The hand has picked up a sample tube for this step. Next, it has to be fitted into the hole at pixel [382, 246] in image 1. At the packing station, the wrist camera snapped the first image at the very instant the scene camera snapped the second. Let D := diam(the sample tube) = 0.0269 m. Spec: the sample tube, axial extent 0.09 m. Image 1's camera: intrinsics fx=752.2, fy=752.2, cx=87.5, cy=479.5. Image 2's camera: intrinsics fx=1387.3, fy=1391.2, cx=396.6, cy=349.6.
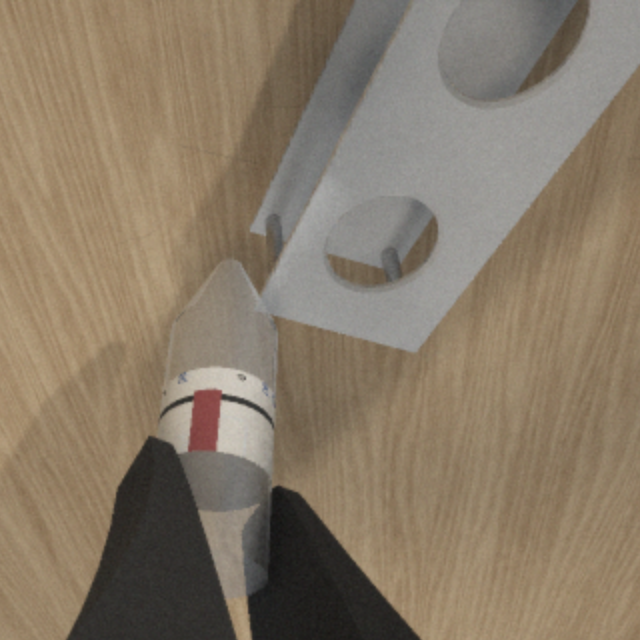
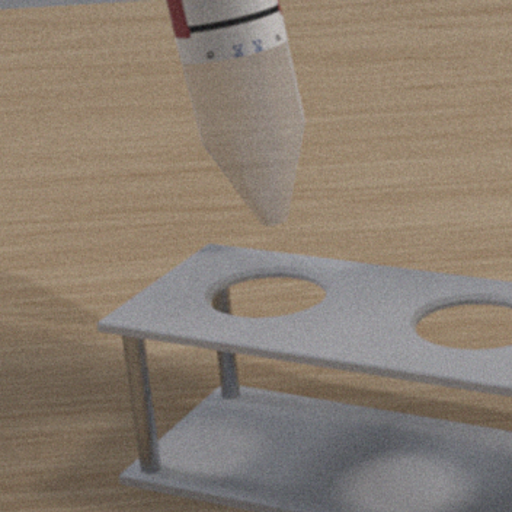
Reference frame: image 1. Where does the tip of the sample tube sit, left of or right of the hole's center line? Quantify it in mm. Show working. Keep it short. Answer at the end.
Tip at (229, 268), hole at (382, 246)
Gap along the axis ≈ 2.6 mm
Pushed straight in, it lands at (229, 262)
Its miss has a component of 153.9 px left
Scale that way ≈ 3.95 px/mm
Offset = 153.9 / 3.95 = 39.0 mm
So: 39.0 mm left
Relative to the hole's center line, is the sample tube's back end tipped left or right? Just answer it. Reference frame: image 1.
left
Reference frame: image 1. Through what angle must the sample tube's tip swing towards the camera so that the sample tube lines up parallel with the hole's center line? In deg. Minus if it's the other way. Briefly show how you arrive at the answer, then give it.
Tip at (229, 268)
50 mm back along its center line: (216, 419)
If it were straight, that would be at (232, 398)
The difference has a component of 21.4 px farther from the camera
At about 3.07 px/mm, that's 21.4 / 3.07 = 7.0 mm
Its back end leans asin(7.0 / 50) = 8° that way, so its tip points closer to the camera
So: -8
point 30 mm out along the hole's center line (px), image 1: (399, 319)
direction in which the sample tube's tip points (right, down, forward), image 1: [0.16, -0.86, 0.49]
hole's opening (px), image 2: (267, 291)
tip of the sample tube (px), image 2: (274, 221)
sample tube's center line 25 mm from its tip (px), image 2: (252, 128)
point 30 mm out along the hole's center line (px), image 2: (257, 169)
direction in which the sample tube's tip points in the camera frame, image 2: [0.19, 0.91, 0.36]
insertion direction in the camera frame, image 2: [0.04, 0.90, 0.44]
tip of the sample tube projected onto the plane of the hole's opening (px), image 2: (275, 231)
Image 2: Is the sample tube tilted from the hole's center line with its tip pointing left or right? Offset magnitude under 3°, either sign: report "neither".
right
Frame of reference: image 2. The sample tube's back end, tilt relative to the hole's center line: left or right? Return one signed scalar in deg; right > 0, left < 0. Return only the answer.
-8
